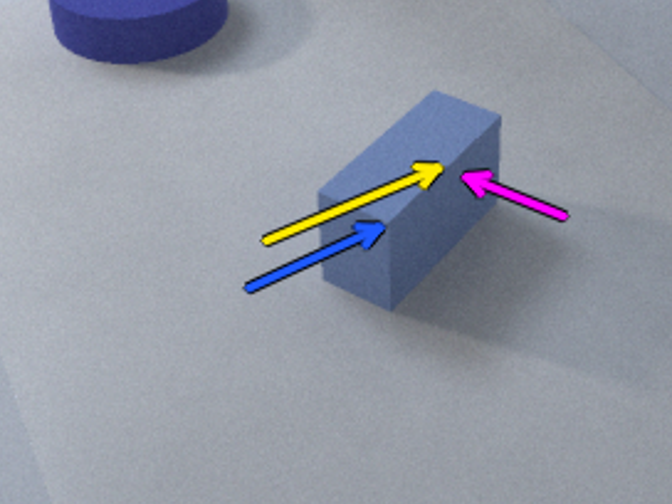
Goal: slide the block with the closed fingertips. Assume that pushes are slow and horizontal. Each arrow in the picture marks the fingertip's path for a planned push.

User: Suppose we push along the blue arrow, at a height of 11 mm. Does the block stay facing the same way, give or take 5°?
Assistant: Yes.
